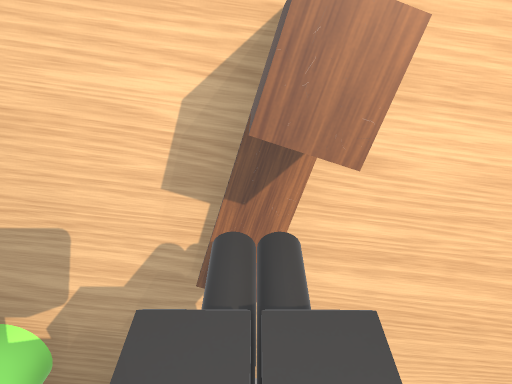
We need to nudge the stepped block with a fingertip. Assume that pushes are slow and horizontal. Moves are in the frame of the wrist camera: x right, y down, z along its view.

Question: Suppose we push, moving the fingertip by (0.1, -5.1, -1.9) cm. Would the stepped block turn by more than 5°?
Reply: Yes
